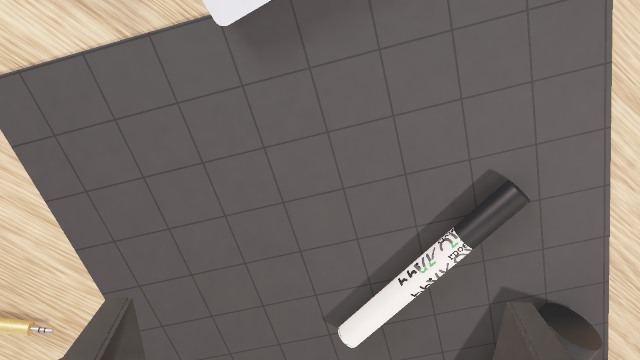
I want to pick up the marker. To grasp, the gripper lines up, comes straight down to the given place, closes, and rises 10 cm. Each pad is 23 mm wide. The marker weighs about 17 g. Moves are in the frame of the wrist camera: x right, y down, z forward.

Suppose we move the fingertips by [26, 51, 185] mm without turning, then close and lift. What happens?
It's held firmly, and lifts cleanly.
